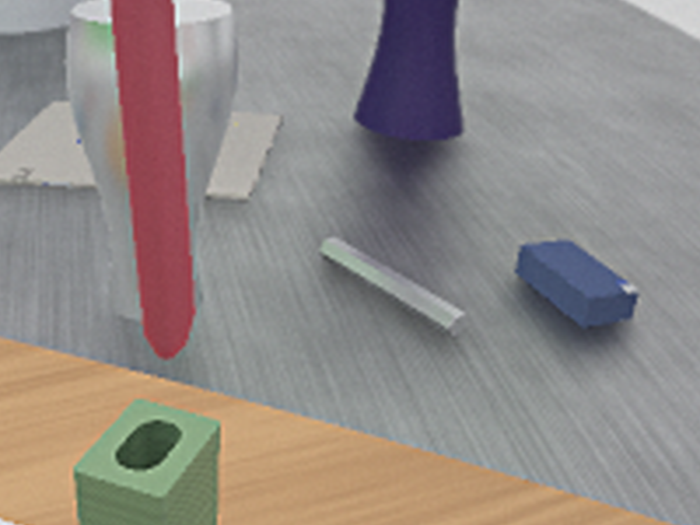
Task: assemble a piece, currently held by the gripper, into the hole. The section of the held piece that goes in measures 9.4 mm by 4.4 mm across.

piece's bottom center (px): (172, 347)
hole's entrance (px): (148, 444)
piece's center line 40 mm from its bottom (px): (147, 55)
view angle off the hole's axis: 53 degrees
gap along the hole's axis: 11 mm
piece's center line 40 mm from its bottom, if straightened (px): (171, 50)
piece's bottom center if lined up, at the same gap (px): (147, 376)
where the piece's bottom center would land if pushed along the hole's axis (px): (172, 414)
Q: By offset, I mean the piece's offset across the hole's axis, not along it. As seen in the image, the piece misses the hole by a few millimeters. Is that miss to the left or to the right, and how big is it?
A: To the right, 3 mm
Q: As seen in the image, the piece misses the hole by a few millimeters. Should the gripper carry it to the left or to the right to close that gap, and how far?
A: To the left, 3 mm
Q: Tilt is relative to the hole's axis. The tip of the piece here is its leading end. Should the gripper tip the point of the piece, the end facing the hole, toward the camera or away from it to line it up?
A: Toward the camera
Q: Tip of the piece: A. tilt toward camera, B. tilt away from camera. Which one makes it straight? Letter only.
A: A
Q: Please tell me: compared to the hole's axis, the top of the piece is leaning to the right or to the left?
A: left
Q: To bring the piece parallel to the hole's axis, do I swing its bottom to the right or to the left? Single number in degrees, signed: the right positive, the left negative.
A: -4
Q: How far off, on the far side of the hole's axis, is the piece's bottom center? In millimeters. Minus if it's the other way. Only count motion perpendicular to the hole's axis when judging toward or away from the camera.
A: 7
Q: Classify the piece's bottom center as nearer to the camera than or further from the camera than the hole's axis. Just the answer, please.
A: further
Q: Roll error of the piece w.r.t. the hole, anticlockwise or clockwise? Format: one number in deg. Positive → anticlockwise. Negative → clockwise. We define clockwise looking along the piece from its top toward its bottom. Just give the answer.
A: -2
